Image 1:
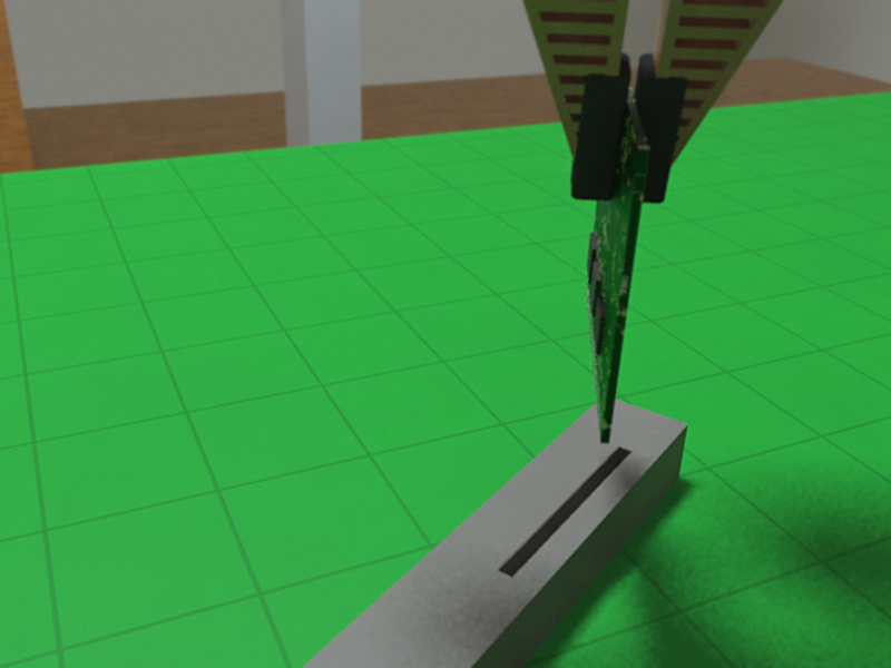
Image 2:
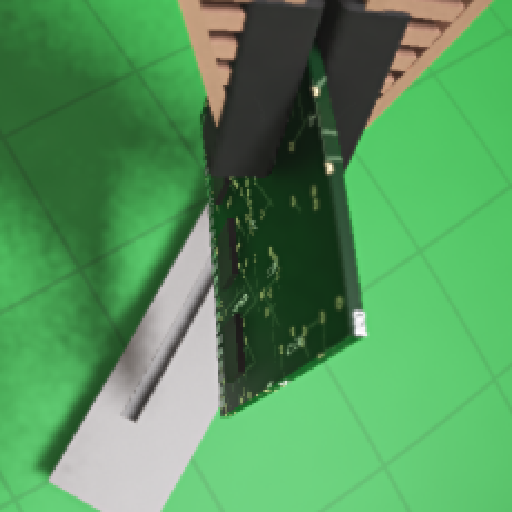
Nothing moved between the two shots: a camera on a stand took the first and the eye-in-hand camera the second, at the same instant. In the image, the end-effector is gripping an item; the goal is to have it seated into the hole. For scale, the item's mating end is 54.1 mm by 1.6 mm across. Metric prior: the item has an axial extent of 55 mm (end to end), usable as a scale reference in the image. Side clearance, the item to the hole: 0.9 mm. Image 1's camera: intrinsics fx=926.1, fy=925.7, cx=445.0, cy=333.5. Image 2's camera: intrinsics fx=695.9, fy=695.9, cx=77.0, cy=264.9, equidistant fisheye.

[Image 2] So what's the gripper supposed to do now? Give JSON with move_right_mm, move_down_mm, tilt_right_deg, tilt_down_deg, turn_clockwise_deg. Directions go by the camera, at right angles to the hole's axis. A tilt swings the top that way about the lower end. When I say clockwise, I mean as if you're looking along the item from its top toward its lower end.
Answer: {"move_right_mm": 1.7, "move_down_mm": 1.3, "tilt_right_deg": 0, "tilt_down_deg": 4, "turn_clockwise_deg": 30}
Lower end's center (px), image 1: (596, 362)
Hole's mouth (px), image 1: (571, 504)
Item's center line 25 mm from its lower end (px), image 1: (609, 250)
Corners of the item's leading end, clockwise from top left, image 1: (586, 299), (593, 299), (609, 442), (599, 441)
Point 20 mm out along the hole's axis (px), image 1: (579, 427)
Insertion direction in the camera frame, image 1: [-0.03, 0.89, 0.45]
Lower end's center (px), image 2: (215, 255)
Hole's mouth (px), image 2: (191, 306)
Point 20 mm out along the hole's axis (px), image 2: (208, 285)
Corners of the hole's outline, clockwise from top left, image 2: (241, 199), (253, 206), (135, 422), (122, 414)
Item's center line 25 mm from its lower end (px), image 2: (250, 192)
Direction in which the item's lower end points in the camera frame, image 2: [0.00, 0.33, 0.94]
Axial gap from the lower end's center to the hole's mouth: 37 mm
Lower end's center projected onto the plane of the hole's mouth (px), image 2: (184, 300)
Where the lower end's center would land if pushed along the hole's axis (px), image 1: (579, 508)
